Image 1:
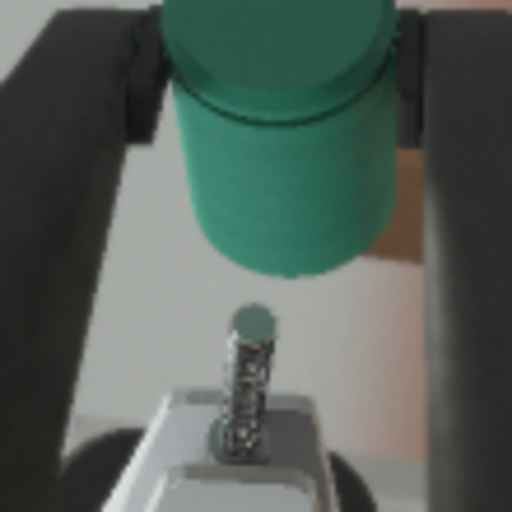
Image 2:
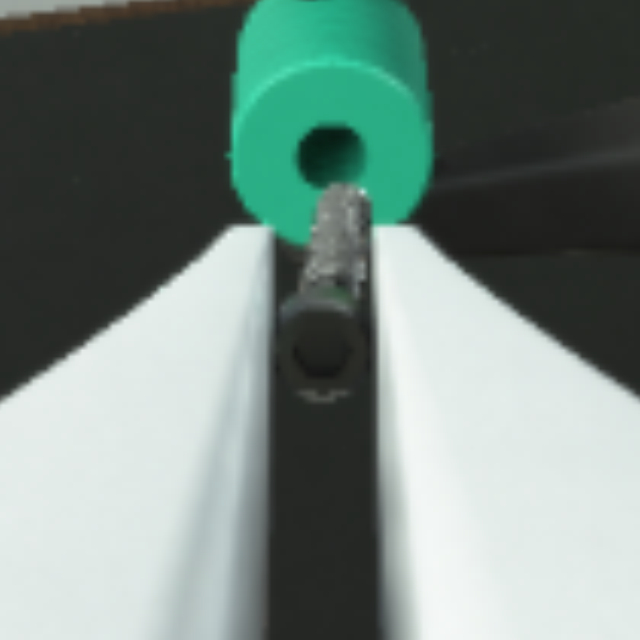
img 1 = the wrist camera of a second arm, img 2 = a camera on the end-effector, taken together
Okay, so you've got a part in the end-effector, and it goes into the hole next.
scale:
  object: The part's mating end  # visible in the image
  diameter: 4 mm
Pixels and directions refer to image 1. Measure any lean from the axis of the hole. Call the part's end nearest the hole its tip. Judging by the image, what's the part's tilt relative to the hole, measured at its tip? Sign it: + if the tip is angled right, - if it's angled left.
6°
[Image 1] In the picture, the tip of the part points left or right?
right
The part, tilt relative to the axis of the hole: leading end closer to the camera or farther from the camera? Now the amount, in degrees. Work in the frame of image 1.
closer, 4°
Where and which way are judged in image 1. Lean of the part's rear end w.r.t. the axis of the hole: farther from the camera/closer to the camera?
farther
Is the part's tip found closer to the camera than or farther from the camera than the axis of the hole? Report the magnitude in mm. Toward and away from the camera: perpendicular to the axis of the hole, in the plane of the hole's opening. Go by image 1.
0 mm
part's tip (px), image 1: (254, 323)
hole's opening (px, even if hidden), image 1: (293, 188)
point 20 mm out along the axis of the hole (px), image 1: (303, 306)
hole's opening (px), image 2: (332, 157)
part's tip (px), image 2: (344, 210)
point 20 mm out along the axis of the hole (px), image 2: (333, 256)
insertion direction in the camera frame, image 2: [0.00, -0.39, 0.92]
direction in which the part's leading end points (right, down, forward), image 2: [0.05, -0.29, 0.96]
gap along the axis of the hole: 22 mm
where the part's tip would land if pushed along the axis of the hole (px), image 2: (342, 105)
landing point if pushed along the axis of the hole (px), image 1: (237, 197)
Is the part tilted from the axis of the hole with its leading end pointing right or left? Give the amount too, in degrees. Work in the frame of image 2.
right, 3°
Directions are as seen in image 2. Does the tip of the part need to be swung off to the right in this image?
No.
